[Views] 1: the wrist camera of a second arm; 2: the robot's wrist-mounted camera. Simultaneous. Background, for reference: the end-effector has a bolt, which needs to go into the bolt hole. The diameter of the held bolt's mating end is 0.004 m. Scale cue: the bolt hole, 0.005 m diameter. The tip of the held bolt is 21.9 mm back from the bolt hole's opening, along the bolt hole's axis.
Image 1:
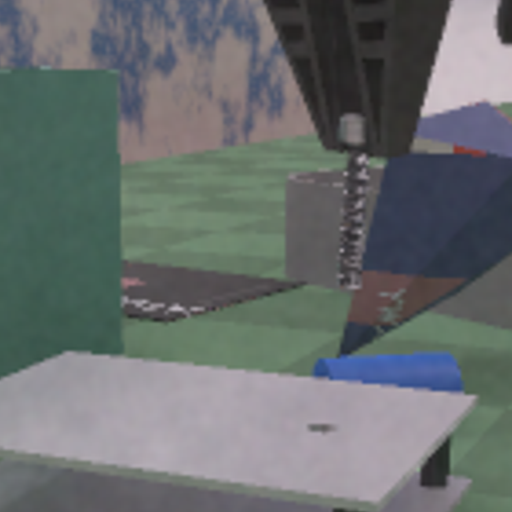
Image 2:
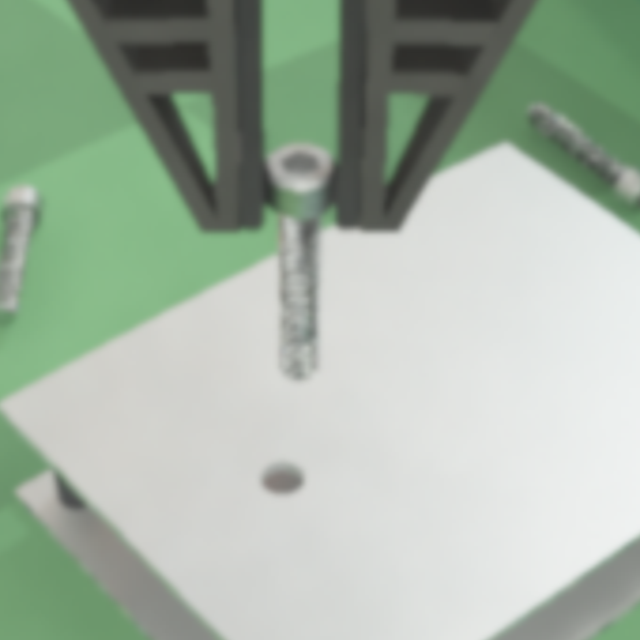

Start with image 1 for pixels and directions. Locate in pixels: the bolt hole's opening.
(322, 427)
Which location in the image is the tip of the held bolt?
(348, 286)
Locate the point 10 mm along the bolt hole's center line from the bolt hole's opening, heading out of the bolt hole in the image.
(324, 366)
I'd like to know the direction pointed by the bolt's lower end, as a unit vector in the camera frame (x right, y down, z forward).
[-0.04, 0.95, 0.30]
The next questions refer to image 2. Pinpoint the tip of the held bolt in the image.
(299, 368)
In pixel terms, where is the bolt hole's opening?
(282, 478)
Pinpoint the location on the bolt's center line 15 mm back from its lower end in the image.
(299, 254)
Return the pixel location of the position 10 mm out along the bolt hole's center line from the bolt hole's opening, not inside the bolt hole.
(282, 415)
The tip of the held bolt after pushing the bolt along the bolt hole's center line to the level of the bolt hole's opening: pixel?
(298, 513)
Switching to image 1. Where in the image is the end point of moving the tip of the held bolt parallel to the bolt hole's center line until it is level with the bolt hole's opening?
(343, 421)
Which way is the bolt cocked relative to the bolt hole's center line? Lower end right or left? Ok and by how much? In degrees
2° left
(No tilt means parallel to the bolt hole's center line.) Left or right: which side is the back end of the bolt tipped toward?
Right
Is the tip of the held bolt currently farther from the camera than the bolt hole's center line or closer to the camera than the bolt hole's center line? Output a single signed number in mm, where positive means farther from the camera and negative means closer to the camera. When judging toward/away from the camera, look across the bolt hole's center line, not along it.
4.2
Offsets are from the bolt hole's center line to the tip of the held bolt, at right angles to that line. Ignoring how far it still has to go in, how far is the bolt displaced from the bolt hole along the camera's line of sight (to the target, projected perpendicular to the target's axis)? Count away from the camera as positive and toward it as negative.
+4.2 mm
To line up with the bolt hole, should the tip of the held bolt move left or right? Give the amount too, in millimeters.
3.3 mm left
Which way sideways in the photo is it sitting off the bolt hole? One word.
right
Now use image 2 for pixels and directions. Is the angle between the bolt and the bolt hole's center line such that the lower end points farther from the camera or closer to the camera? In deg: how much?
2° farther
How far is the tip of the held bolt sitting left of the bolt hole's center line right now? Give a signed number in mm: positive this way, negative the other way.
-1.7
